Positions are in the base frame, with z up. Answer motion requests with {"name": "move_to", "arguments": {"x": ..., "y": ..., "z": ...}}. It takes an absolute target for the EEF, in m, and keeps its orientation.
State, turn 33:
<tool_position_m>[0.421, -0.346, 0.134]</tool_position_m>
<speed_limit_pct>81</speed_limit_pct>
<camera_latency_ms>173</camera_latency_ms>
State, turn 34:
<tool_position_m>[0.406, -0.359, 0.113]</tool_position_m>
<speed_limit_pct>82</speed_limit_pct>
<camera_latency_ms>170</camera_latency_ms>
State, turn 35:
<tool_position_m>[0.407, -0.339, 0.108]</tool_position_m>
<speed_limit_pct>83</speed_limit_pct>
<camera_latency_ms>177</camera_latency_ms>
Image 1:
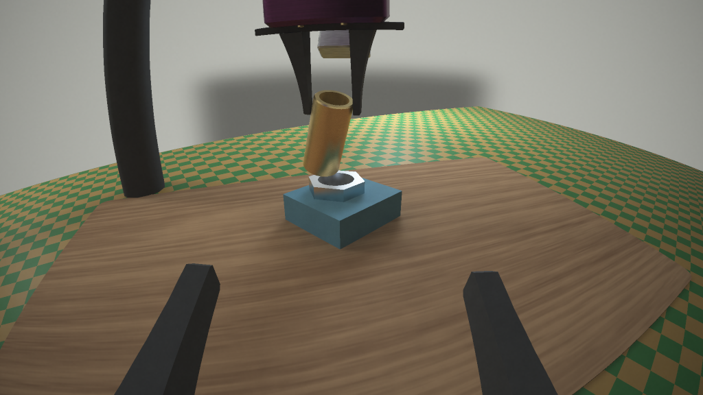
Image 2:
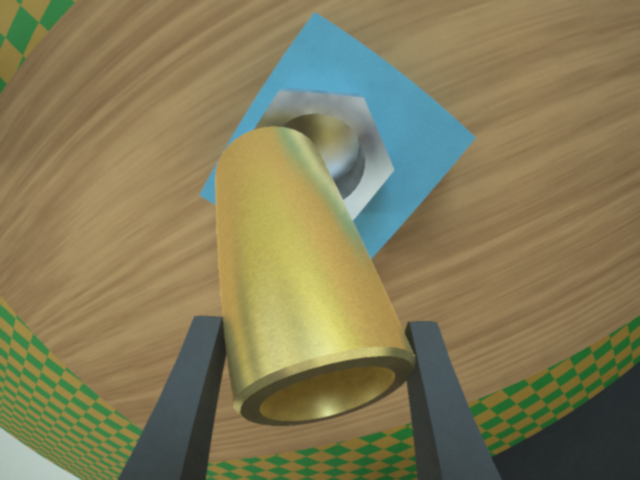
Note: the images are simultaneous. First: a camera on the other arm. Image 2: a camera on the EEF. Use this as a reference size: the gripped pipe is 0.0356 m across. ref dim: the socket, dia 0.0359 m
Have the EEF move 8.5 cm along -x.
{"name": "move_to", "arguments": {"x": 0.322, "y": -0.339, "z": 0.108}}
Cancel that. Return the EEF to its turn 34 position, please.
{"name": "move_to", "arguments": {"x": 0.406, "y": -0.359, "z": 0.113}}
